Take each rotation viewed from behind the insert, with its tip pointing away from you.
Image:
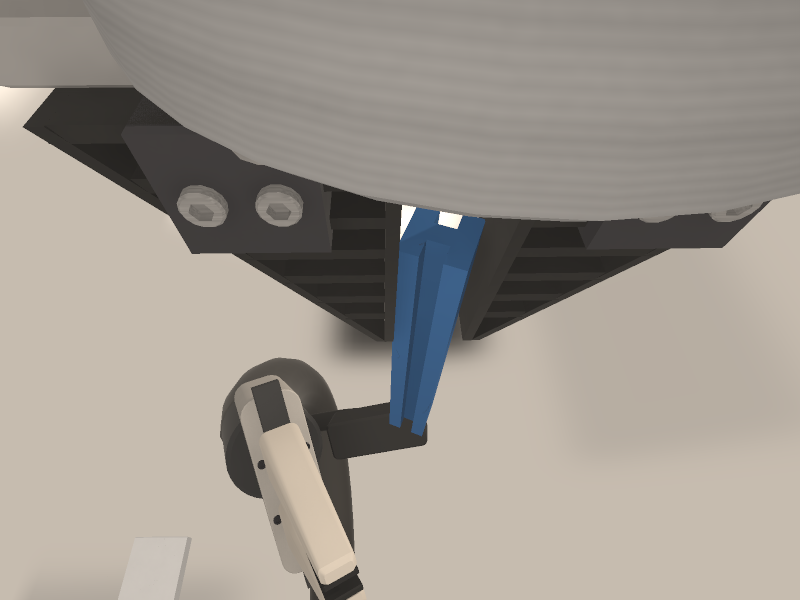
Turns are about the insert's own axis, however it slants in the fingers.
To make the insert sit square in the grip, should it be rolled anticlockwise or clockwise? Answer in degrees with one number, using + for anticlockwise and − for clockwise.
22

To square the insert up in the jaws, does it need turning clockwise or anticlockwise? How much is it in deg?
anticlockwise, 22°
